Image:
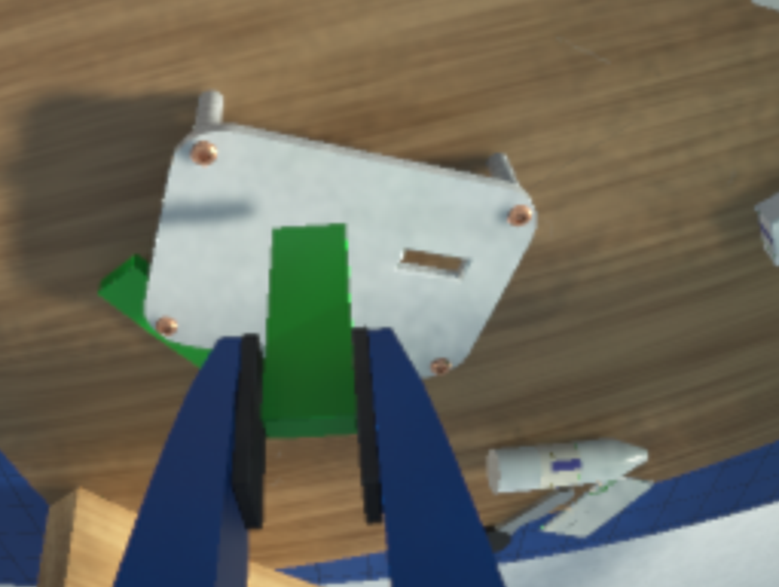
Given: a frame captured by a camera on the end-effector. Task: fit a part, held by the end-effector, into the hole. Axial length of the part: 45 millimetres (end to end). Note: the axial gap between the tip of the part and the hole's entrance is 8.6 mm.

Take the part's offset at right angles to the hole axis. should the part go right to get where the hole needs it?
yes
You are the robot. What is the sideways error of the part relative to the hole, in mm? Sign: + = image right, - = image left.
-23.0 mm
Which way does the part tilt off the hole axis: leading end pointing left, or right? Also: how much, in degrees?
right, 3 deg
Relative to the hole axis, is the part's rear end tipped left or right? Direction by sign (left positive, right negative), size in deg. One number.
3
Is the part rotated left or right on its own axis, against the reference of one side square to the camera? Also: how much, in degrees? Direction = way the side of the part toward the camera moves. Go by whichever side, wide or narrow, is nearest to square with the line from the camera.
left, 5 deg
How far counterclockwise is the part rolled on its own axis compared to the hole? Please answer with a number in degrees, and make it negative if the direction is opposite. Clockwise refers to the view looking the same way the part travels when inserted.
20
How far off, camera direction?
21.1 mm too close to the camera.
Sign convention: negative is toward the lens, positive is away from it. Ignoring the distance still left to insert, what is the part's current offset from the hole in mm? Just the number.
-21.1
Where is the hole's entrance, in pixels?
(433, 265)
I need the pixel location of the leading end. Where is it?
(310, 234)
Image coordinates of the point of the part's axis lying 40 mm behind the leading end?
(310, 402)
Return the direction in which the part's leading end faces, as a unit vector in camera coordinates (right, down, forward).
[-0.07, -0.52, 0.85]
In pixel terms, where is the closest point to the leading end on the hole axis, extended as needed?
(440, 293)
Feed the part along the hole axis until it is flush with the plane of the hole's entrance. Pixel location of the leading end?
(308, 206)
